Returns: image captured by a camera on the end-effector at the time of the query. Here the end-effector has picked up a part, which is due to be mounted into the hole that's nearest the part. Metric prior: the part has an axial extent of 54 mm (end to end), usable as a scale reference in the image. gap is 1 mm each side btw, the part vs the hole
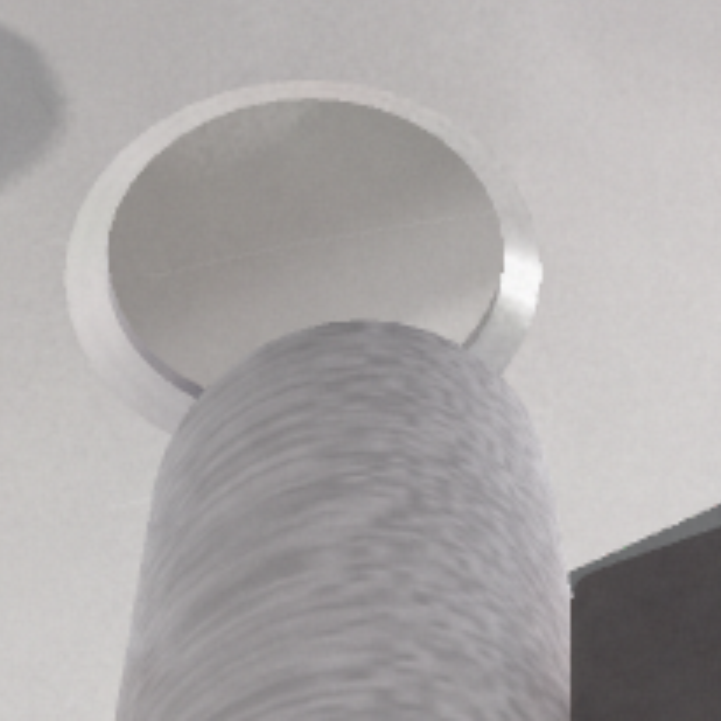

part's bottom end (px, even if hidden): (353, 502)
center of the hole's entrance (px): (305, 278)
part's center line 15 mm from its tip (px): (353, 656)
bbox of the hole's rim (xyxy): [103, 112, 504, 436]
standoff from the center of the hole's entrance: 14 mm
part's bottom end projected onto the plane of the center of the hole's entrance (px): (361, 320)
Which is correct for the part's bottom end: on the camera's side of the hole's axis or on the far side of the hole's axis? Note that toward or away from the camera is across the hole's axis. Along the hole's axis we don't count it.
far side
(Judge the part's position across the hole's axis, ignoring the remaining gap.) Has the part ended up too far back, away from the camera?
Yes
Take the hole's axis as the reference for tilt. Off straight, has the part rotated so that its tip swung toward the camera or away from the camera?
Away from the camera
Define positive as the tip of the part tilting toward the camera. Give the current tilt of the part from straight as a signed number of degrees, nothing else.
-17.6
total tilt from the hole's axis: 17.6°
